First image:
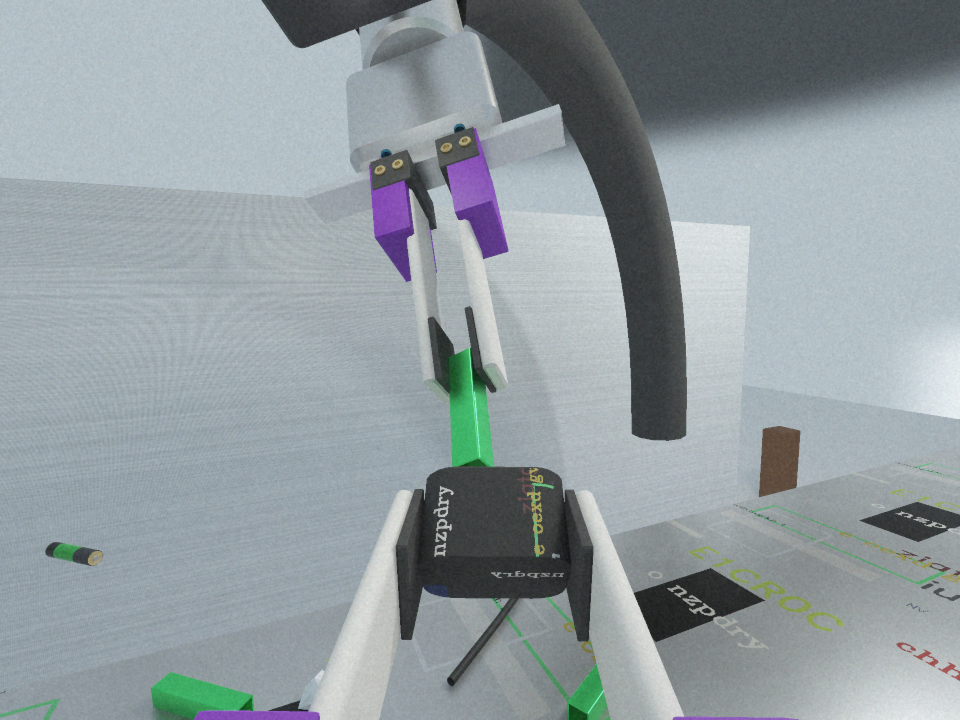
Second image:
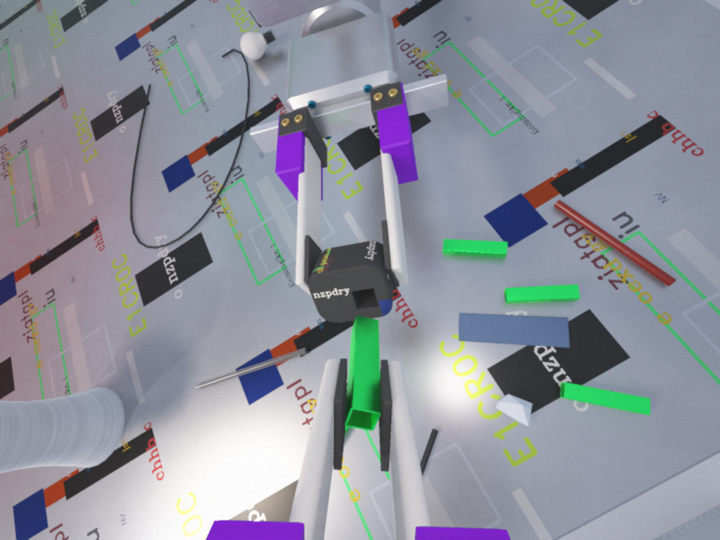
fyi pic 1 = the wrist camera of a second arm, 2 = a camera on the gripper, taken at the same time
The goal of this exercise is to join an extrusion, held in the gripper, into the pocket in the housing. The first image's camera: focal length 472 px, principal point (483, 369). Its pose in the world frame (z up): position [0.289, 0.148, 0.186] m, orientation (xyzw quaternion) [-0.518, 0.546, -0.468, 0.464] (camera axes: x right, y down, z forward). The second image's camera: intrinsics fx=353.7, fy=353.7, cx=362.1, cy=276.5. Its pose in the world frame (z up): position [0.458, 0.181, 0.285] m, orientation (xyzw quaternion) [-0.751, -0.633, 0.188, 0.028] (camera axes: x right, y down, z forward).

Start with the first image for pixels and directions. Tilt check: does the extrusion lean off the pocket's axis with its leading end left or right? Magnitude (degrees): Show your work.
Leading end at (473, 468)
30 mm back along its center line: (468, 394)
If it were straight, that would be at (475, 393)
The difference has a component of 7.7 px left
At about 2.85 px/mm, that's 7.7 / 2.85 = 2.7 mm
Its back end leans asin(2.7 / 30) = 5° that way, so its leading end points right
=> right, 5°
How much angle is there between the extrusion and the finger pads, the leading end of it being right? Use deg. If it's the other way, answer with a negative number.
0
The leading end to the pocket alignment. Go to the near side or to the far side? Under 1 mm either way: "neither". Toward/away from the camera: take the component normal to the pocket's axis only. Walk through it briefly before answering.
The first image: leading end at (473, 468), pocket at (471, 496)
The second image: leading end at (364, 326), pocket at (365, 298)
Let g be the gap along the axis, d the offset away from the first image's camera, and s the offset to the right in the first image
s ≈ 0.5 mm
In the first image it looks 8.3 mm out along the axis: 0.89 g - 0.46 d = 8.3
In the second image it looks 11.7 mm out along the axis: 0.61 g + 0.72 d + 0.34 s = 11.7
Solving: g = 12.2 mm, d = 5.6 mm
=> near side
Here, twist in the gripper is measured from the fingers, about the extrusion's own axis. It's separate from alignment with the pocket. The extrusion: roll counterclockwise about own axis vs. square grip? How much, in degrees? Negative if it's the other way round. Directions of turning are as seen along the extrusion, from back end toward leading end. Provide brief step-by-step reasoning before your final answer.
Across its leading end, its midline runs from (459, 474) to (487, 463)
Square in the fingers, that would run from (458, 472) to (489, 465)
So it's rolled about 13° clockwise
=> -13
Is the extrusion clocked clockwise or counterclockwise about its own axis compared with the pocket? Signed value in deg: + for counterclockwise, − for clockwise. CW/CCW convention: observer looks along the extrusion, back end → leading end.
-29
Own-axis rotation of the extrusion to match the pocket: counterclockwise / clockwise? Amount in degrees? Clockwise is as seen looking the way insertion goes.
counterclockwise, 29°
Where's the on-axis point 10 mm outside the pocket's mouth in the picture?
(472, 465)
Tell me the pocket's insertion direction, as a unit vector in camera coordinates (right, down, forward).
[-0.01, 0.74, -0.68]
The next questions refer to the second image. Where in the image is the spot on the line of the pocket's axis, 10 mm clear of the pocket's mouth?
(362, 312)
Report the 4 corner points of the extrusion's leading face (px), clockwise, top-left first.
(356, 315), (379, 320), (373, 336), (351, 332)
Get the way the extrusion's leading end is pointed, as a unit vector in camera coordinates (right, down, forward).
[0.02, -0.53, 0.84]
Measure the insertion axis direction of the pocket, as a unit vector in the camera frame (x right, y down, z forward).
[0.11, -0.55, 0.83]
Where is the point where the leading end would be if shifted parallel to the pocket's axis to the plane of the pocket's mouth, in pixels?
(367, 308)
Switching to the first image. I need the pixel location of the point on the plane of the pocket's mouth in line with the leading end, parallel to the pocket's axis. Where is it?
(472, 506)
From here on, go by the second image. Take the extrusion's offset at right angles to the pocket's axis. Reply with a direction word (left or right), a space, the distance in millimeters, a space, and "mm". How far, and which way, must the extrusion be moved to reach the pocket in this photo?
left 1.9 mm
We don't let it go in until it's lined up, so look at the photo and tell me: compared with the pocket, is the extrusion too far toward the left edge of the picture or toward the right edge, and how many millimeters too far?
Toward the right edge, 1.9 mm
